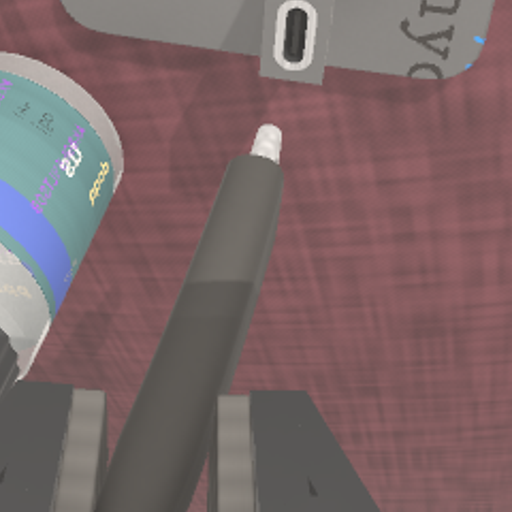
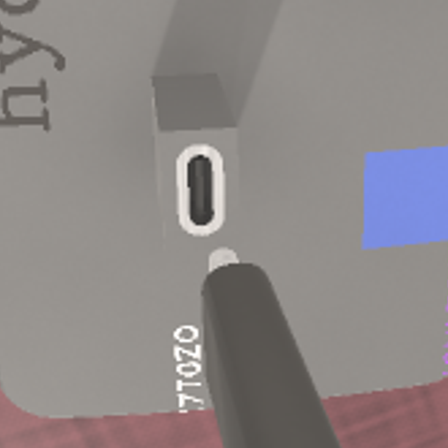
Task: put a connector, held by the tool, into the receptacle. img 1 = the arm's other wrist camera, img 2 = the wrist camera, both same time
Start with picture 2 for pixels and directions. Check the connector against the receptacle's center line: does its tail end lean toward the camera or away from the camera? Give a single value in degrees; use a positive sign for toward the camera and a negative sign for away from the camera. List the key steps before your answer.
Leading end at [223, 288]
20 mm back along its center line: [266, 421]
If it were straight, that would be at [256, 422]
The difference has a component of 1.5 px away from the camera
At about 11.04 px/mm, that's 1.5 / 11.04 = 0.1 mm
Its tail end leans asin(0.1 / 20) = 0° that way
Final answer: 0

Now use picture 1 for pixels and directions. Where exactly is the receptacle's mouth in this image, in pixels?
[295, 36]

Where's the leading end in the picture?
[267, 153]

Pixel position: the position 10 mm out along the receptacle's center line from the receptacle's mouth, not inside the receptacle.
[284, 82]

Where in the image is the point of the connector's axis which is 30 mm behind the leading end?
[184, 400]

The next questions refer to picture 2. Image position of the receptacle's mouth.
[200, 190]

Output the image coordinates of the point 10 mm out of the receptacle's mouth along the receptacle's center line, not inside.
[209, 229]

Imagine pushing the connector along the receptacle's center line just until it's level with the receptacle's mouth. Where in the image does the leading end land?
[200, 190]

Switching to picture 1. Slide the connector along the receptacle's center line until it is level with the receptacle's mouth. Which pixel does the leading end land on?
[295, 36]
